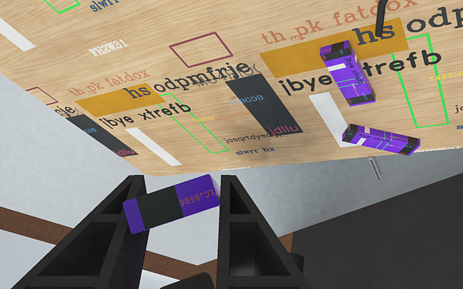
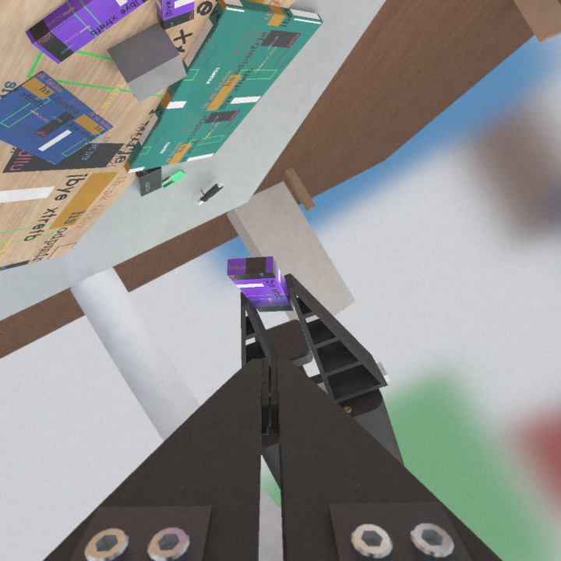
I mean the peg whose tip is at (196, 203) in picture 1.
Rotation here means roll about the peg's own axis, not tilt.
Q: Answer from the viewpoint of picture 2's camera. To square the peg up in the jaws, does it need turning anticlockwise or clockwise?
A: anticlockwise
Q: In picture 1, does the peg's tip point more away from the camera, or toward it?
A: away
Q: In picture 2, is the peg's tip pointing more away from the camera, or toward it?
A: toward
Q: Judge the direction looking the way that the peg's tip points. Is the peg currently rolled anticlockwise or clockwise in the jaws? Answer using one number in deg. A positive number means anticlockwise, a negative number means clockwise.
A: 18
